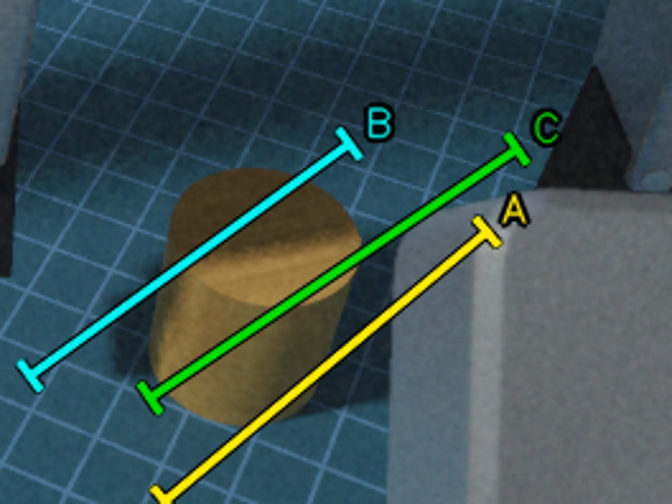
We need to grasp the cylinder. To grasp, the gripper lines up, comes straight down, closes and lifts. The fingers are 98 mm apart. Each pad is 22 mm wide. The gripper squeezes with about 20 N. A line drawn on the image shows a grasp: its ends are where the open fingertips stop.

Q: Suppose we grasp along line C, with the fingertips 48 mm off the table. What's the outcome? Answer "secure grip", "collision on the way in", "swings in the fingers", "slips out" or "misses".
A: misses
